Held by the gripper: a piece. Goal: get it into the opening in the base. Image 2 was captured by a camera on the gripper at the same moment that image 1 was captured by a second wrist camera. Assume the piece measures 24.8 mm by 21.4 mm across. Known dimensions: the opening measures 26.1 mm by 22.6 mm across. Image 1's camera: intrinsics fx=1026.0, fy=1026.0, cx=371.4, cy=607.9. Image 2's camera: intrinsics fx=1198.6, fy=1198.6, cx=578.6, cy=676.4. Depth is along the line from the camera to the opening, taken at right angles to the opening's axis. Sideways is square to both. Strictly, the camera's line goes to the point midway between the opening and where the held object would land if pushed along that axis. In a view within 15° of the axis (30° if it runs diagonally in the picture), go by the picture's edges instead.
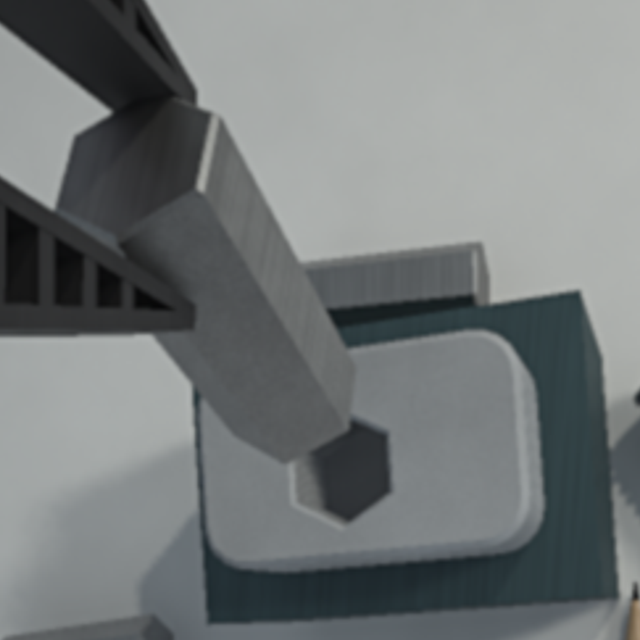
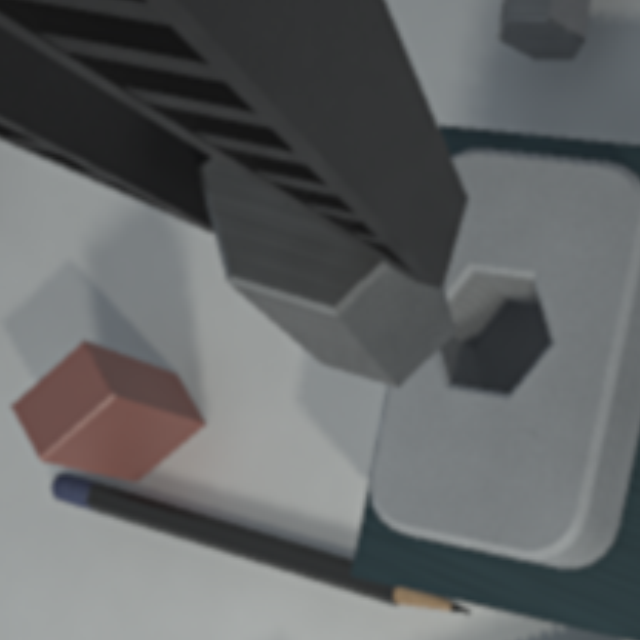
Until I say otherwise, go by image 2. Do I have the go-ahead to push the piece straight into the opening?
Not yet. Tilt the piece's rear end 20° left and 5° up in the image, pivoting on its tip. Turn it 5° counterclockwise, as seen from its rear end. Move the piece 2 mm left and 10 mm up in the image. Then push it straight in.
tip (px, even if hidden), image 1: x=296, y=404
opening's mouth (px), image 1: x=339, y=468
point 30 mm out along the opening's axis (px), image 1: x=290, y=448
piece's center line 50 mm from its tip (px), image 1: x=164, y=207
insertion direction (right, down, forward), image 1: [0.29, 0.00, 0.96]
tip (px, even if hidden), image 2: x=379, y=310
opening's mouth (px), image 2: x=489, y=330
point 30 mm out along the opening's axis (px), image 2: x=423, y=285
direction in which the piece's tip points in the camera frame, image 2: [-0.03, -0.10, 0.99]
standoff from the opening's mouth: 49 mm
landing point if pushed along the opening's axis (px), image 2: x=497, y=380
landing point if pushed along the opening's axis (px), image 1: x=377, y=447
